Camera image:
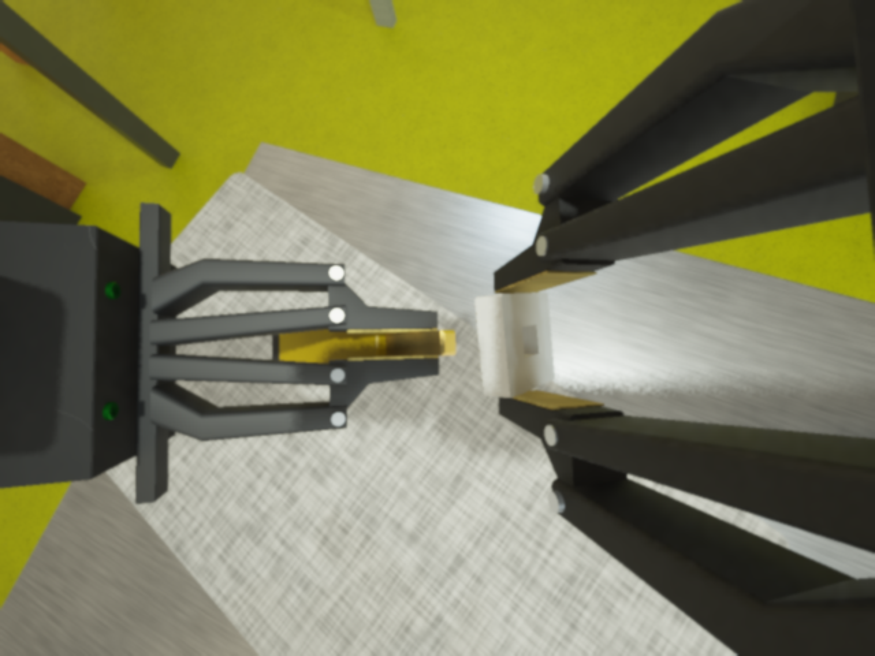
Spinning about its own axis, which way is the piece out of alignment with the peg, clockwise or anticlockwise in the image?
It's out anticlockwise.

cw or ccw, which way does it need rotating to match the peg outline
cw

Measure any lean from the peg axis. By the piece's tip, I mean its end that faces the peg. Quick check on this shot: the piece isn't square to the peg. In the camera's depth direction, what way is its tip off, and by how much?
Away from the camera, 6.5°

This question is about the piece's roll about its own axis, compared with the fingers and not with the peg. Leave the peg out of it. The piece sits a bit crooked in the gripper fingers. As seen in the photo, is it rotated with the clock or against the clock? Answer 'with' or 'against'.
against

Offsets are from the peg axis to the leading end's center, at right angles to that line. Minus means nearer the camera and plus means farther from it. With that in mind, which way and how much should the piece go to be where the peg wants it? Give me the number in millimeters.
-3 mm

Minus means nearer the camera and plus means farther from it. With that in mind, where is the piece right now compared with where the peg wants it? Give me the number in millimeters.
+3 mm
